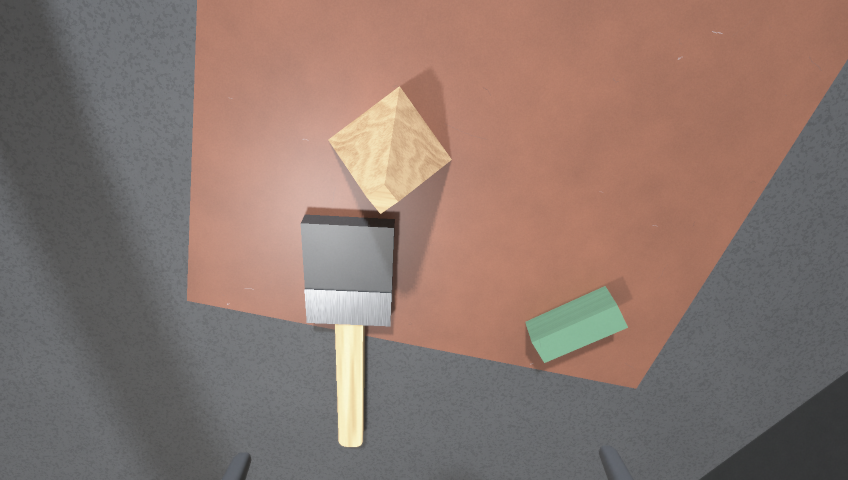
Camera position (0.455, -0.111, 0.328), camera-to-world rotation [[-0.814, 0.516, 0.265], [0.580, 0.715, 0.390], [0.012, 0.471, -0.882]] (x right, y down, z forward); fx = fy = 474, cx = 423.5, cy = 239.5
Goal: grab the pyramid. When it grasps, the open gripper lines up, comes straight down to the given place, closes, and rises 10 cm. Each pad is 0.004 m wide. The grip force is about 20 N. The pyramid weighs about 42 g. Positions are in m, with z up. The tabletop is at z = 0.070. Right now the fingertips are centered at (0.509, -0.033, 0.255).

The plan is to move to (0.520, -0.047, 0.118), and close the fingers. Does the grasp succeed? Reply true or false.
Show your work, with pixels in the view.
Open fingertips: (301, 199) and (469, 197)
Their height above the table: 0.048 m
Way in: clear.
The fingers overlap it by 0.021 m from their tips.
They meet a corner or a slope.
That's too steep for friction to hold.
Answer: false
